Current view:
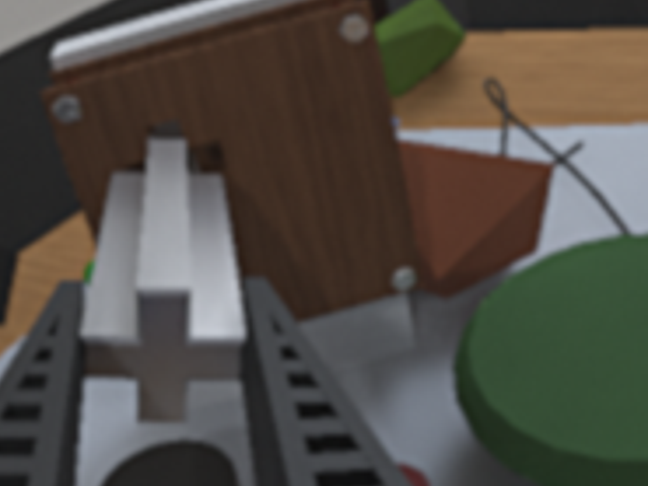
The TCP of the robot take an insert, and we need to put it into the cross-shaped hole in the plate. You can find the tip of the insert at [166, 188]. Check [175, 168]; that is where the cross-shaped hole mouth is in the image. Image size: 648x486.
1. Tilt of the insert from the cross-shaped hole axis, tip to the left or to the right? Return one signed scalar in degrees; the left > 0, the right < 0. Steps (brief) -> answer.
Tip at [166, 188]
50 mm back along its center line: [164, 290]
If it were straight, that would be at [171, 303]
The difference has a component of 5.8 px to the left
At about 5.65 px/mm, that's 5.8 / 5.65 = 1.0 mm
Its rear end leans asin(1.0 / 50) = 1° that way, so its tip points to the right
=> -1

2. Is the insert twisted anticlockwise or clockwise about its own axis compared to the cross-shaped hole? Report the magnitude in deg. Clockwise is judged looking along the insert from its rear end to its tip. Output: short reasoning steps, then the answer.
Across its tip, its midline runs from [116, 188] to [216, 189]
Matched to the cross-shaped hole, that would run from [119, 201] to [215, 175]
So it's rolled about 17° clockwise
=> 17 degrees clockwise

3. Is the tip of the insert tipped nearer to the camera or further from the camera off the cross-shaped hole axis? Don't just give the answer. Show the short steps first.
Tip at [166, 188]
50 mm back along its center line: [164, 290]
If it were straight, that would be at [171, 303]
The difference has a component of 12.5 px nearer to the camera
At about 4.74 px/mm, that's 12.5 / 4.74 = 2.6 mm
Its rear end leans asin(2.6 / 50) = 3° that way, so its tip points further from the camera
=> further
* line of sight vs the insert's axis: 21 degrees
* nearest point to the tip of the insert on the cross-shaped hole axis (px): [177, 194]
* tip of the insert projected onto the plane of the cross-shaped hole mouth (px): [165, 162]
